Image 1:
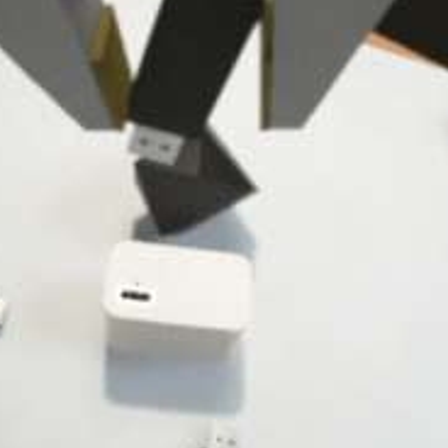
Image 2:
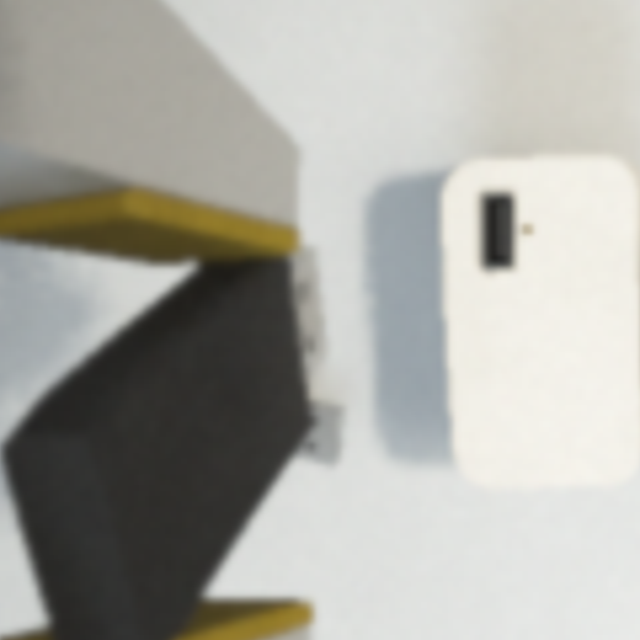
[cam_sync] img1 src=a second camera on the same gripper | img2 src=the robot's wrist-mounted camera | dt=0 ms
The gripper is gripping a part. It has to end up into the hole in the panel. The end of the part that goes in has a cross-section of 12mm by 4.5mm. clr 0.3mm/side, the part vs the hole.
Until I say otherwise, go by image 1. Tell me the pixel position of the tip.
(149, 152)
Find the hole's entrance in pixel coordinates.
(135, 296)
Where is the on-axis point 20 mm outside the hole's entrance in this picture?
(137, 270)
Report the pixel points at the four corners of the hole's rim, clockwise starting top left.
(120, 288), (152, 292), (151, 303), (118, 299)
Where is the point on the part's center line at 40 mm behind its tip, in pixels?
(200, 29)
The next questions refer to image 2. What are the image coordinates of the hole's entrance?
(497, 230)
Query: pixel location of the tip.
(302, 301)
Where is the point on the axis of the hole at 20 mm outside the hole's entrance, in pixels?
(475, 238)
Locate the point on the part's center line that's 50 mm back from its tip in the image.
(96, 535)
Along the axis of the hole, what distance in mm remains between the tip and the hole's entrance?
89 mm
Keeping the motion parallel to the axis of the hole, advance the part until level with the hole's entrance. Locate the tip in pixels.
(469, 241)
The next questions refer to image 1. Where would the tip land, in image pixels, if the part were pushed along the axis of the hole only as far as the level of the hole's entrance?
(138, 308)
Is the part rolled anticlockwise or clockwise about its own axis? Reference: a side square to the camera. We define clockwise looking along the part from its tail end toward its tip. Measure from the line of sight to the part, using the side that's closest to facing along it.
anticlockwise
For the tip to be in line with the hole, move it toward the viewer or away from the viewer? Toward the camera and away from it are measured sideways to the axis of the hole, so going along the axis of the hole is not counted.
away
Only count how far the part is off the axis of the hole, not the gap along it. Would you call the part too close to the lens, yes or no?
Yes
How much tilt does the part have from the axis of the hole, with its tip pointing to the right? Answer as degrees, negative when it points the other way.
-11
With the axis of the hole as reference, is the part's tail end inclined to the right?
yes
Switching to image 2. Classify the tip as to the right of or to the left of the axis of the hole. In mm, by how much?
left, 5 mm
